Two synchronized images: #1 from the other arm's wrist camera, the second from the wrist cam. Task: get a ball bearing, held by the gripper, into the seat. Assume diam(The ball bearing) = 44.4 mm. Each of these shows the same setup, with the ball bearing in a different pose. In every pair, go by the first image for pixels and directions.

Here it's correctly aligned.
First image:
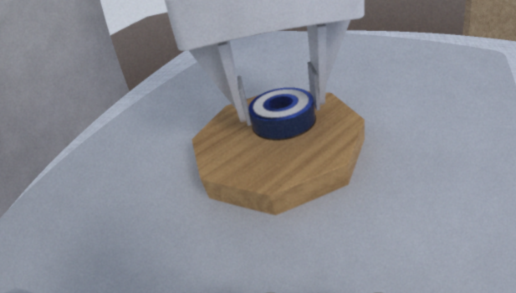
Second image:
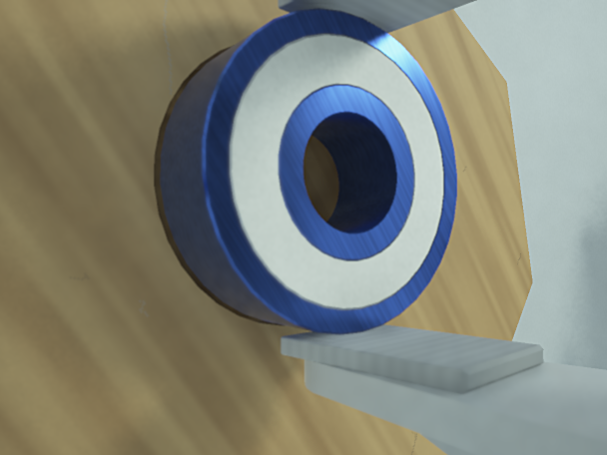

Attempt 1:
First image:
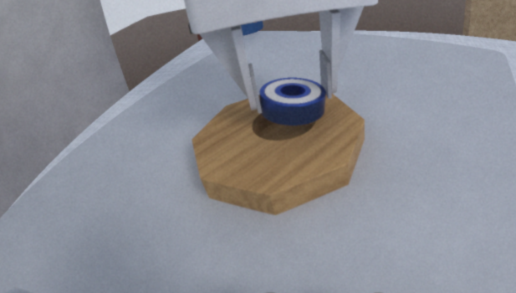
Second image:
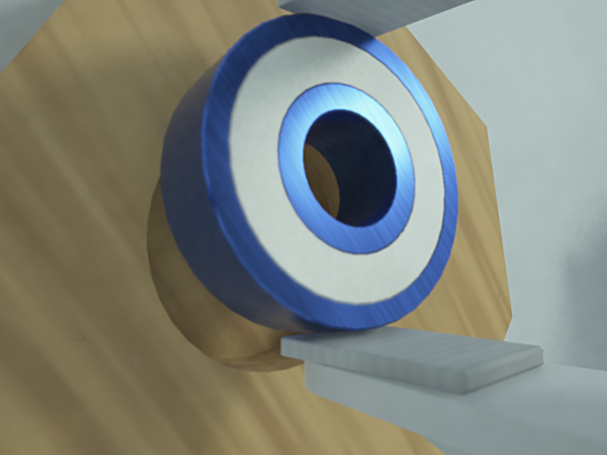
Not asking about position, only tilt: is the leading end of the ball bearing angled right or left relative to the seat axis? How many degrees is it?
left, 8.2 degrees
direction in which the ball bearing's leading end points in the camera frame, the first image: [-0.06, 0.83, 0.56]

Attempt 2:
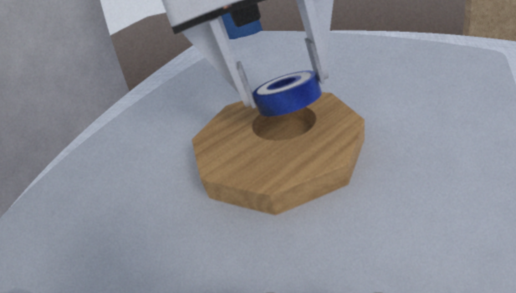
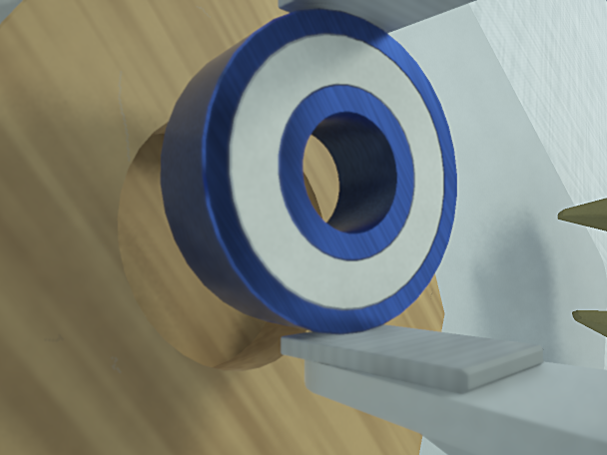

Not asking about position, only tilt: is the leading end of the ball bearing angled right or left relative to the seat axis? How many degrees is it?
right, 9.3 degrees
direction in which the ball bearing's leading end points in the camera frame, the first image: [0.27, 0.86, 0.43]

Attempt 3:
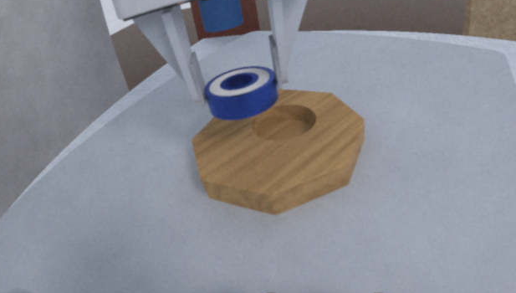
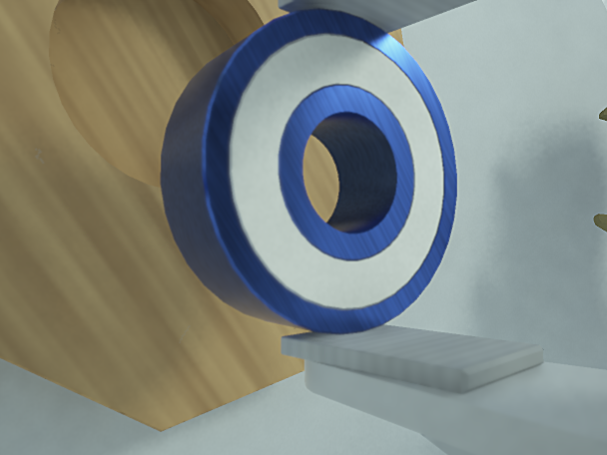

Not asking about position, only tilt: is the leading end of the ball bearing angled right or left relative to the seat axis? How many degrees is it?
0.0 degrees
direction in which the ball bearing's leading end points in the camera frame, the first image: [0.08, 0.81, 0.59]

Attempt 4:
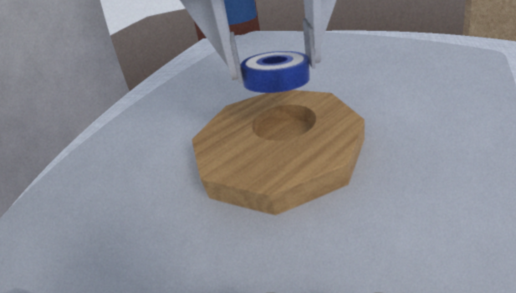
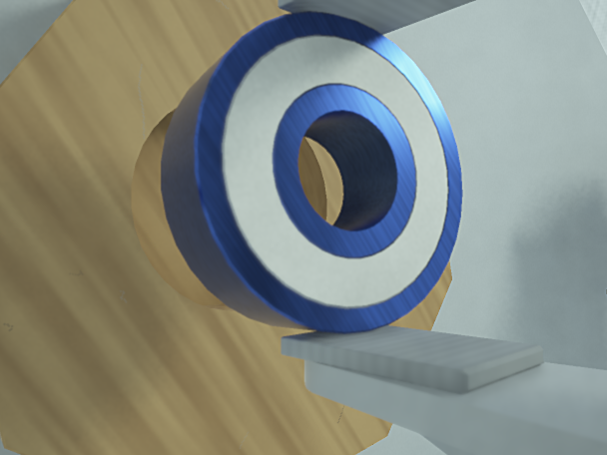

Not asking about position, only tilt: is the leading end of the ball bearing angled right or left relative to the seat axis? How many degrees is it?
left, 3.9 degrees
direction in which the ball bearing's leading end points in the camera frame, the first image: [0.02, 0.85, 0.52]

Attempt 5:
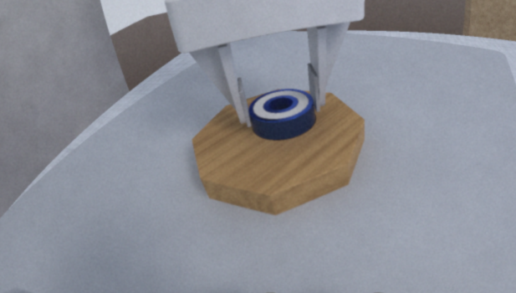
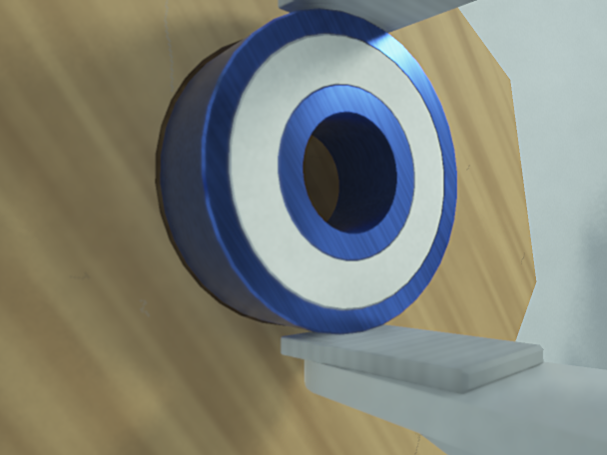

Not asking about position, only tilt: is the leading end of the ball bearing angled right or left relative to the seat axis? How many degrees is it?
0.0 degrees
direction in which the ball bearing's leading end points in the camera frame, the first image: [0.08, 0.81, 0.58]
